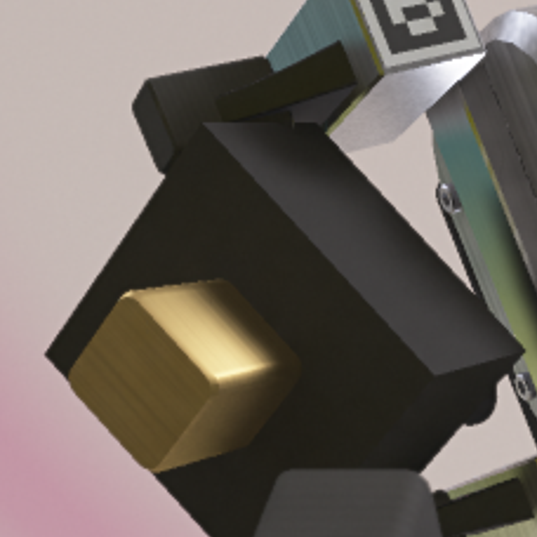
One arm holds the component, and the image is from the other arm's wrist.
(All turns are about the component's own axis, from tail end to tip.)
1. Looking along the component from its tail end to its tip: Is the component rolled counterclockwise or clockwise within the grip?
clockwise

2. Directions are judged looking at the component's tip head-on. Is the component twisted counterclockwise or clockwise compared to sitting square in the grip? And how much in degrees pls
counterclockwise, 24°

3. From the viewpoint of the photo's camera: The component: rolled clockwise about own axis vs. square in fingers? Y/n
no
